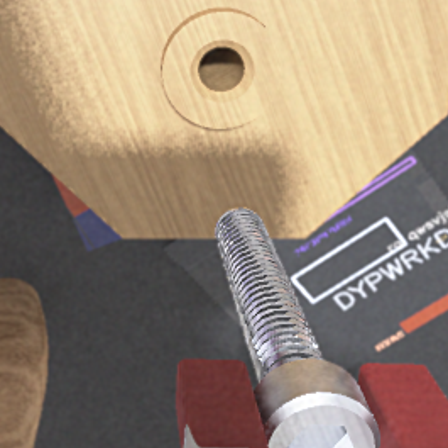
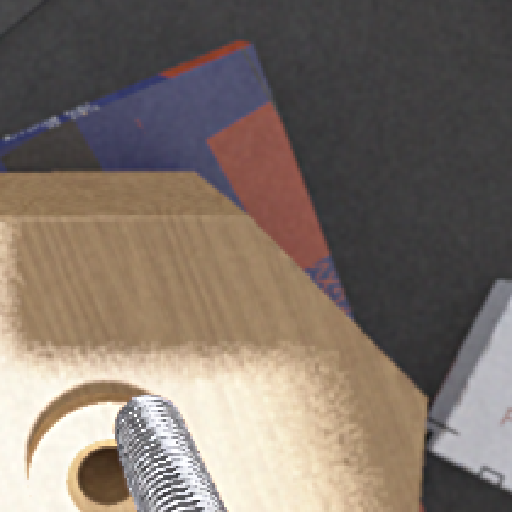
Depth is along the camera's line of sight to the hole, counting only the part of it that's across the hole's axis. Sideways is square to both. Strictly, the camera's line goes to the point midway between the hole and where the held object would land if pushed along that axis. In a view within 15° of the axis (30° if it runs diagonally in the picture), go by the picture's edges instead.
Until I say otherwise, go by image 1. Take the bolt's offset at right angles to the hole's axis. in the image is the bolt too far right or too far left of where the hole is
too far left

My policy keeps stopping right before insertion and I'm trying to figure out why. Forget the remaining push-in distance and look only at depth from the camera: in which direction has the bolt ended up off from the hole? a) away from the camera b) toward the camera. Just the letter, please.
a

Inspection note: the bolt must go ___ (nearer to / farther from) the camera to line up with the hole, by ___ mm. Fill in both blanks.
Nearer to, 21.5 mm
